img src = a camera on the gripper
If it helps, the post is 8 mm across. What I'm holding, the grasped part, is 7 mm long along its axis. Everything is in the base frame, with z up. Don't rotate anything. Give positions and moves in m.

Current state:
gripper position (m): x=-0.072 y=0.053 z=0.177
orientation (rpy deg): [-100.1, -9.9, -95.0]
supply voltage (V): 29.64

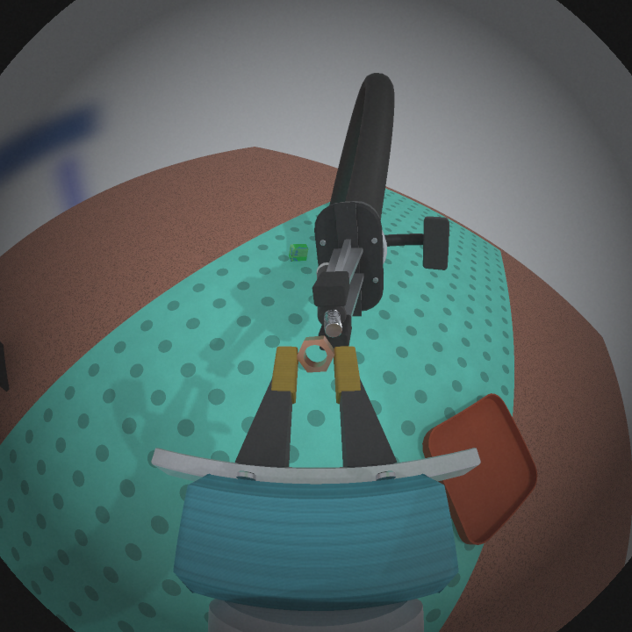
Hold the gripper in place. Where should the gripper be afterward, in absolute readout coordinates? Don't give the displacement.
x=-0.072 y=0.053 z=0.177

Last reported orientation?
[-100.1, -9.9, -95.0]
